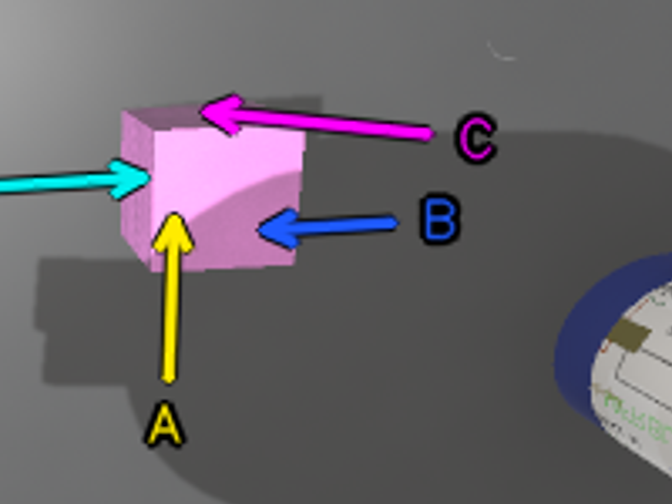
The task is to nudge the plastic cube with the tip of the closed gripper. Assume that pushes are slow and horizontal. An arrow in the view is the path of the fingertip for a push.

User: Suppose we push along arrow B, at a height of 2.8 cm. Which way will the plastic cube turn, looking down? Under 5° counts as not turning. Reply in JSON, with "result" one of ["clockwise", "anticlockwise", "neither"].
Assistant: {"result": "clockwise"}
